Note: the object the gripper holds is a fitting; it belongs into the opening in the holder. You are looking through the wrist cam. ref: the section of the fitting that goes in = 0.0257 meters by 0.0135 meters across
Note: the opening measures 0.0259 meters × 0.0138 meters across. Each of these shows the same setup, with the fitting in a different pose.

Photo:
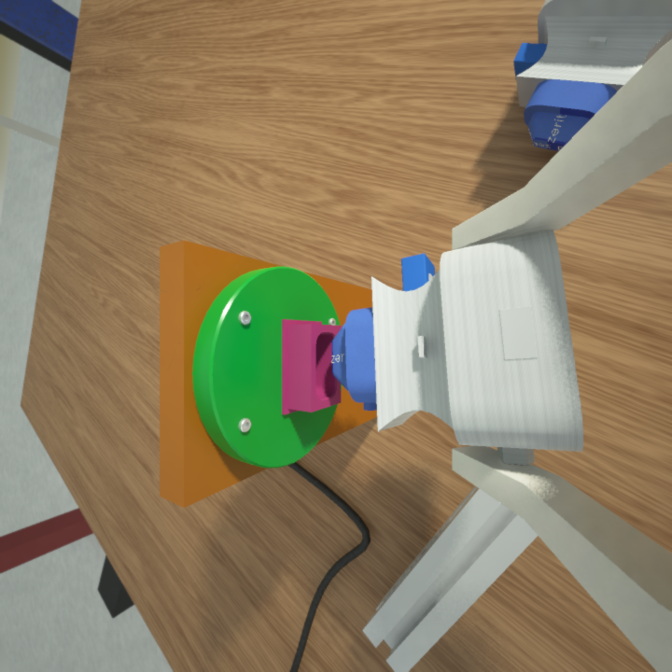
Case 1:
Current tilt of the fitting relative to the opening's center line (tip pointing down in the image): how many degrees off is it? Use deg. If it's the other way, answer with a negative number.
6

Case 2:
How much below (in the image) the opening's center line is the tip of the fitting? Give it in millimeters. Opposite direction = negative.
-3

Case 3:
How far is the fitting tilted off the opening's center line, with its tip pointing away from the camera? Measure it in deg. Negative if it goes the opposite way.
-3

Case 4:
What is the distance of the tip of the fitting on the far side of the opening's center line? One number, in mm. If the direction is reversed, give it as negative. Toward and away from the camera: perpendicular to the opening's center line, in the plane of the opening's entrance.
0
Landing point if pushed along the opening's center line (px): (326, 357)
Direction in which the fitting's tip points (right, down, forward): [-0.87, 0.10, 0.49]

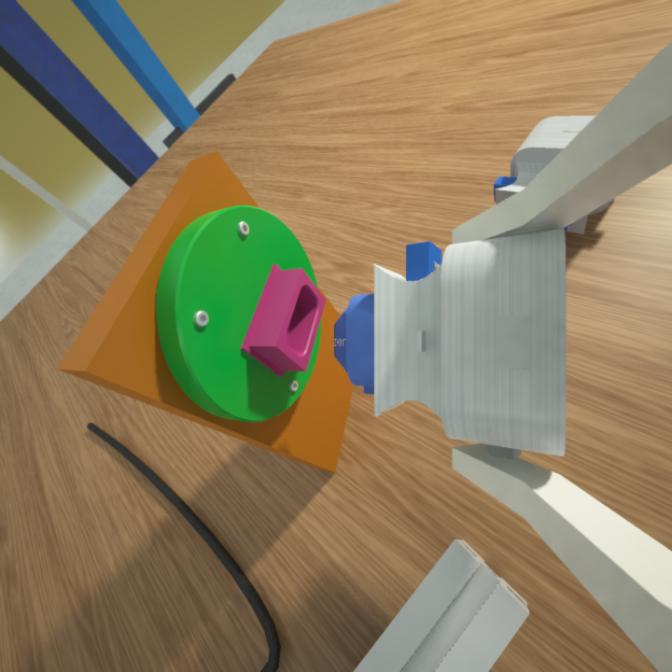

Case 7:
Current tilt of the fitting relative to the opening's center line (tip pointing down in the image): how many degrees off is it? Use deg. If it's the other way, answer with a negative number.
0

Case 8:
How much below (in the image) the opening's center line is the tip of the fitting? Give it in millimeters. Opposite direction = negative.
8

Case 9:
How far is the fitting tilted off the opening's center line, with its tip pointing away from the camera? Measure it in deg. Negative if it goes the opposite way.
5

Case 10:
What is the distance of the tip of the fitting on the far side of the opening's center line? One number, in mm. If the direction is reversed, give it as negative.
13
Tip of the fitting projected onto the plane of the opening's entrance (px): (321, 340)
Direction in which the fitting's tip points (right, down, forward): [-0.85, 0.00, 0.53]

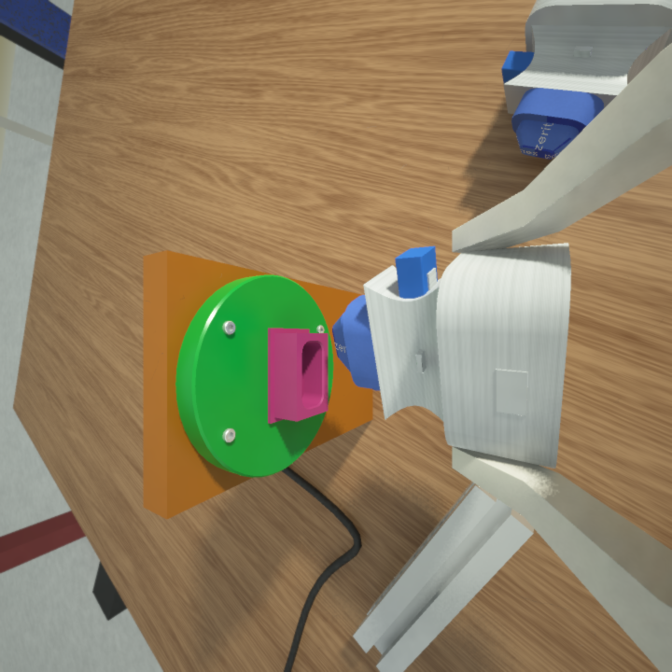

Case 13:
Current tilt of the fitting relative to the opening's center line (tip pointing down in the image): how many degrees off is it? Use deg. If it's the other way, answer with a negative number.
-3

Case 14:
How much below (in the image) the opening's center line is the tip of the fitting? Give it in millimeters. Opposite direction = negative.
-14

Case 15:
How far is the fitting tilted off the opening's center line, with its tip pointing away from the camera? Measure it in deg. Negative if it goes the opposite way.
0

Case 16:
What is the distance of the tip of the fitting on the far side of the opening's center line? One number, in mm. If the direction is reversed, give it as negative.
5
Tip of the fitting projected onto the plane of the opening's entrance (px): (321, 339)
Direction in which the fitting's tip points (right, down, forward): [-0.84, -0.05, 0.54]

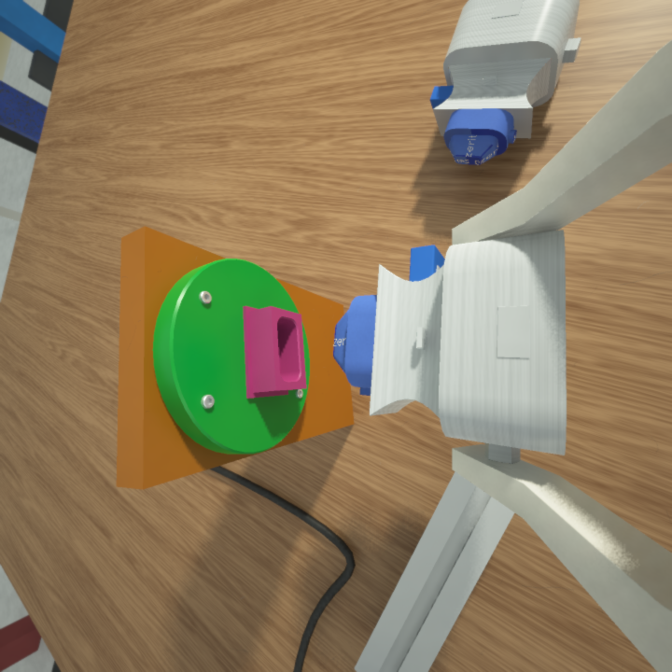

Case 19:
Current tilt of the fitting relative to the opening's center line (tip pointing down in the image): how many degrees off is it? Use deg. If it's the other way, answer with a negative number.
-8

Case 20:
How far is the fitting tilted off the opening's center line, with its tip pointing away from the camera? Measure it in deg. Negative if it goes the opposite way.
5

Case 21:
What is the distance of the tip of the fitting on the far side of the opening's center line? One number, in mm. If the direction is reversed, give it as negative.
5
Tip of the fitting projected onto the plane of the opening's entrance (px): (297, 348)
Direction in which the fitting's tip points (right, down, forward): [-0.85, 0.00, 0.53]

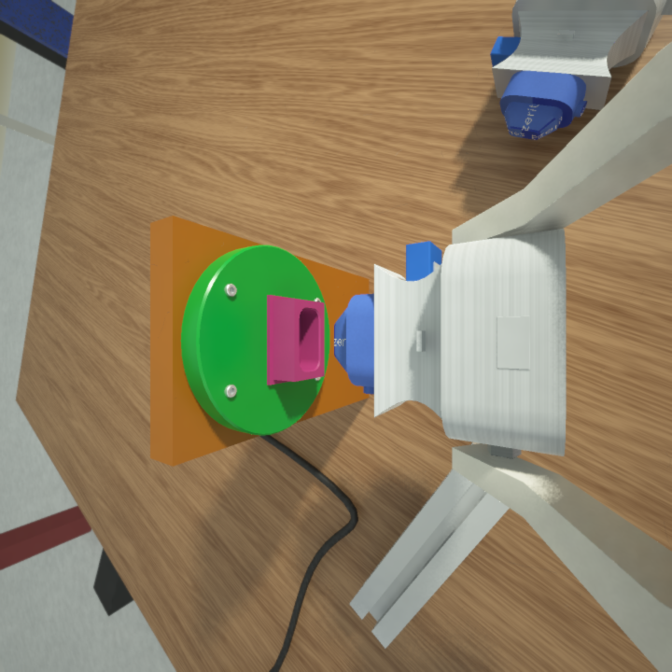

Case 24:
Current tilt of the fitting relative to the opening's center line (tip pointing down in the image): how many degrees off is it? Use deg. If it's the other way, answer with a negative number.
0

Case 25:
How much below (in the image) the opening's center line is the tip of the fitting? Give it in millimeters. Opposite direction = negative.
0

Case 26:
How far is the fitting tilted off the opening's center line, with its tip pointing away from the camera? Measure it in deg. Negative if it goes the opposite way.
0

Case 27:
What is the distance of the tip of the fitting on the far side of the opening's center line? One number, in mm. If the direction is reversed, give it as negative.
0
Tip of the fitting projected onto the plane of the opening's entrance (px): (310, 339)
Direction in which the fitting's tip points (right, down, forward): [-0.85, 0.00, 0.53]

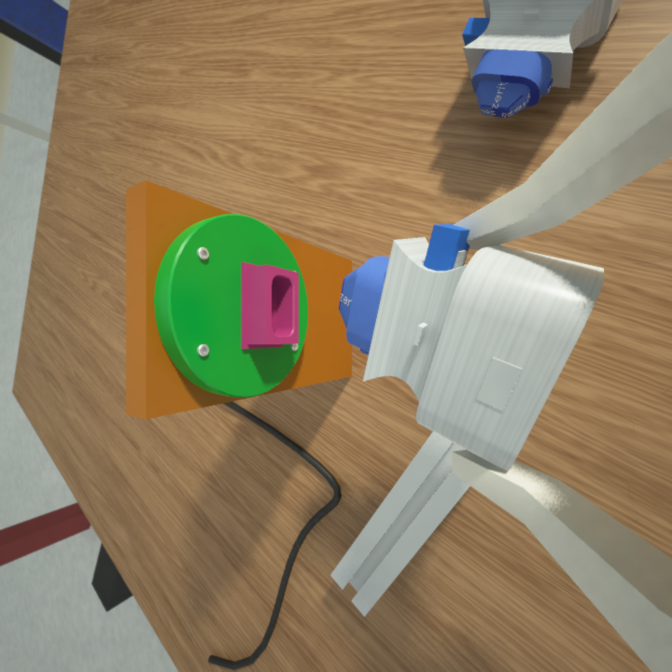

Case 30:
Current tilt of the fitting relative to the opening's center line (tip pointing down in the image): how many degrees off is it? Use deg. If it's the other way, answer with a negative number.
-21

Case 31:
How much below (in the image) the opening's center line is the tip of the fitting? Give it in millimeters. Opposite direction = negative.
-4

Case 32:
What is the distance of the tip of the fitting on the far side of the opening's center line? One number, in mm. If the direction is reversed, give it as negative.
3
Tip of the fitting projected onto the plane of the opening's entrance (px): (286, 297)
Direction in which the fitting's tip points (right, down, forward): [-0.79, -0.37, 0.50]

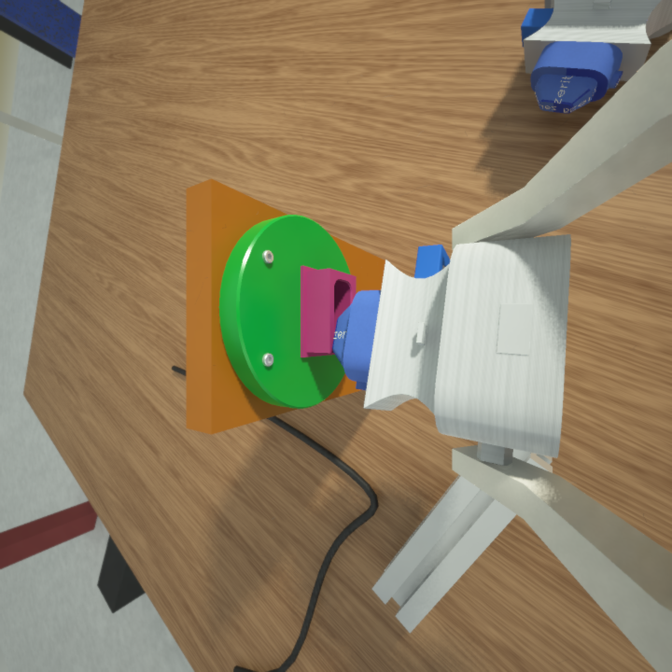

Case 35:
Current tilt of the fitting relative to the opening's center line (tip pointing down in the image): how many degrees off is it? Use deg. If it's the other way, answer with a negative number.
-3

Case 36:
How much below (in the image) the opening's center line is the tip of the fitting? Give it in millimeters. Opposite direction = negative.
10

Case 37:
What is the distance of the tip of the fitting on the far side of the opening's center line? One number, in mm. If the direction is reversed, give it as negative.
-6
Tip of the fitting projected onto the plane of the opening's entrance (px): (336, 335)
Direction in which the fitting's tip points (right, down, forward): [-0.84, -0.05, 0.54]

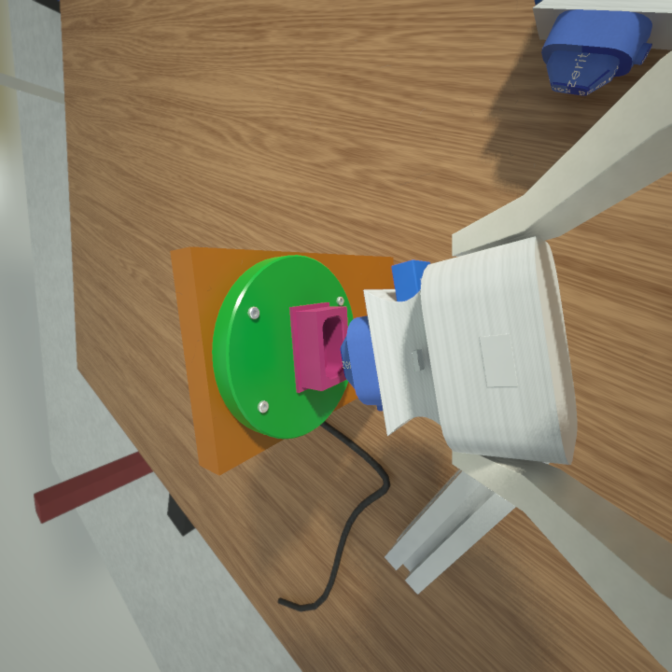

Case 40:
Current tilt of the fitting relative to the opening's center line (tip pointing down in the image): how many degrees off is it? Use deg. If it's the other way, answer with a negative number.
9

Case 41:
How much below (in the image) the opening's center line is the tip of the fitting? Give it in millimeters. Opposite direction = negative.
5

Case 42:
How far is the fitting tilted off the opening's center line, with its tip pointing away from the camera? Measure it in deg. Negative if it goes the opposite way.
3

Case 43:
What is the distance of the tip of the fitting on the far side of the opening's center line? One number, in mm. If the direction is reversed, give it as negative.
0
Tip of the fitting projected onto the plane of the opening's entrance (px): (333, 359)
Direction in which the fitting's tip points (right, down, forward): [-0.76, 0.11, 0.63]
